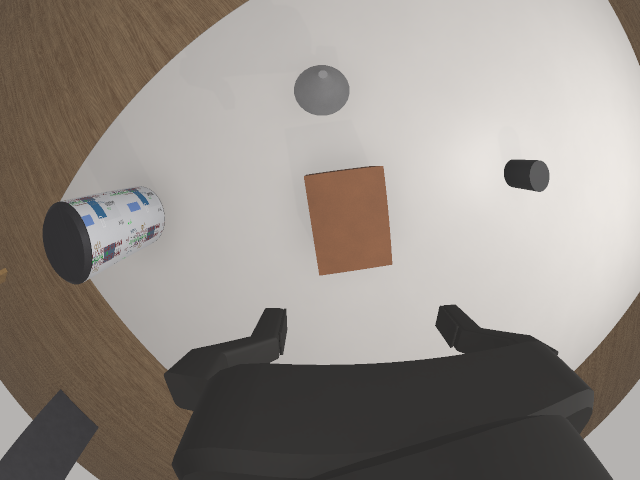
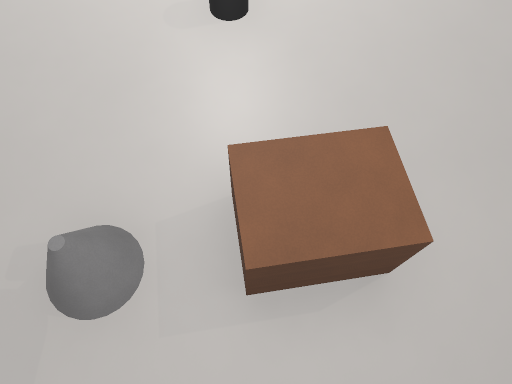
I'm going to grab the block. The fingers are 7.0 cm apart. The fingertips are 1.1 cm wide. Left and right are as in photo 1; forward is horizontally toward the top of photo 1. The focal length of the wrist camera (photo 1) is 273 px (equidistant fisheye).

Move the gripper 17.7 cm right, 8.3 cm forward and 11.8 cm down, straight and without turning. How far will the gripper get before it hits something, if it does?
About 21.5 cm

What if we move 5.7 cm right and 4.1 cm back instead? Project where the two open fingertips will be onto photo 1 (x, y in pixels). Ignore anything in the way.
(400, 379) and (503, 362)

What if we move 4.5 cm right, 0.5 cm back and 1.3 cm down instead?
(380, 312) and (493, 304)

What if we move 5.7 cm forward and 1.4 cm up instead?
(277, 191) and (470, 199)

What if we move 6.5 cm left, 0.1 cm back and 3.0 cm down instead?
(184, 288) and (302, 294)

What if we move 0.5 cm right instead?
(297, 319) and (445, 314)

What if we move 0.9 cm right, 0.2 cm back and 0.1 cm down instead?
(308, 322) and (452, 316)

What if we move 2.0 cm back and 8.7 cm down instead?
(299, 282) and (389, 282)

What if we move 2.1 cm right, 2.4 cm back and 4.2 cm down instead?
(329, 316) and (435, 313)
